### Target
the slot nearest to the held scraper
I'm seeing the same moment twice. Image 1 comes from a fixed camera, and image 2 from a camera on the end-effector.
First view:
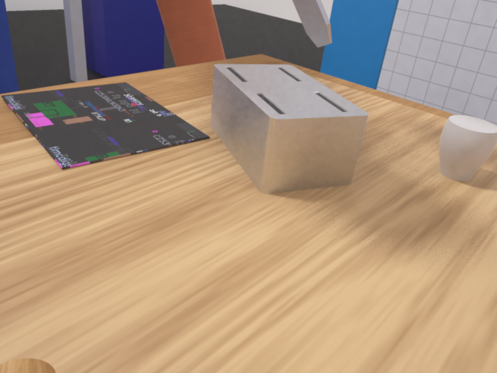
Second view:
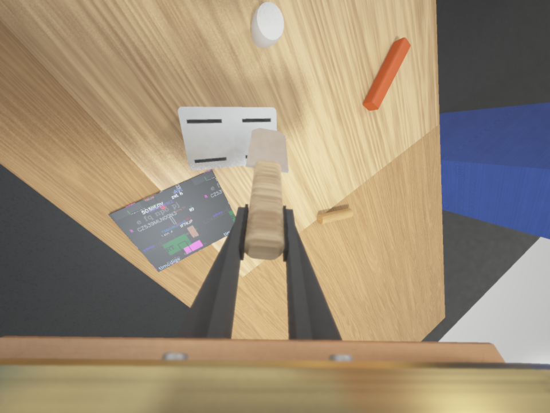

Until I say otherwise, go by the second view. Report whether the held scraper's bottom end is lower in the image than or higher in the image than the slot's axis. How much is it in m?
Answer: Lower, 0.0096 m
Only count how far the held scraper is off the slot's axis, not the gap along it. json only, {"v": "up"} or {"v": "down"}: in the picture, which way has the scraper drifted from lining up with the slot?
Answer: {"v": "down"}
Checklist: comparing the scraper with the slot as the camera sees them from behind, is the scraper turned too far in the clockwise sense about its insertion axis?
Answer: Yes
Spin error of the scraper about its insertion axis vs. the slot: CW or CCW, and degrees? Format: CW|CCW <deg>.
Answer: CW 7
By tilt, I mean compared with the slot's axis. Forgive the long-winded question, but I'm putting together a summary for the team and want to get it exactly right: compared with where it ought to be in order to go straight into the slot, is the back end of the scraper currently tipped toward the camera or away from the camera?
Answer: Toward
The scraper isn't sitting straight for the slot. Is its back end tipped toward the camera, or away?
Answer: Toward
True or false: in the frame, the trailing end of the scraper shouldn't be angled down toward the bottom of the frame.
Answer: True
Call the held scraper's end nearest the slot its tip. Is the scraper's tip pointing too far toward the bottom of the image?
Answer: No
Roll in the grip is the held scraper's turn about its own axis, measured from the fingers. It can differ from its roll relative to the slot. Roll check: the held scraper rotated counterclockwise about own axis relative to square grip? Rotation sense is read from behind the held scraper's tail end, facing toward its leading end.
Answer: No
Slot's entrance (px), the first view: (330, 101)
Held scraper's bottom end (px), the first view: (324, 45)
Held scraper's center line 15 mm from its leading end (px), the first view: (311, 13)
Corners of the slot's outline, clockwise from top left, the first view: (314, 92), (318, 92), (347, 111), (342, 111)
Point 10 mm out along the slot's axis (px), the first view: (334, 81)
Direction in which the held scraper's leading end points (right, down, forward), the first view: [0.44, 0.86, 0.26]
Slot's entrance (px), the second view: (257, 120)
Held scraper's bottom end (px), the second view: (269, 130)
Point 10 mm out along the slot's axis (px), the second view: (260, 119)
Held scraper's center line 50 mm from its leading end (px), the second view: (267, 162)
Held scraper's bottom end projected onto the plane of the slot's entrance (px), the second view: (258, 131)
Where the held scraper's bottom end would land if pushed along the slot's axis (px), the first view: (314, 102)
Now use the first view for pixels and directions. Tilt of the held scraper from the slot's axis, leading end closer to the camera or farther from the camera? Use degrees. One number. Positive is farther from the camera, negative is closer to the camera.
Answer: -6
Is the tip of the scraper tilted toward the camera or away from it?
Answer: toward
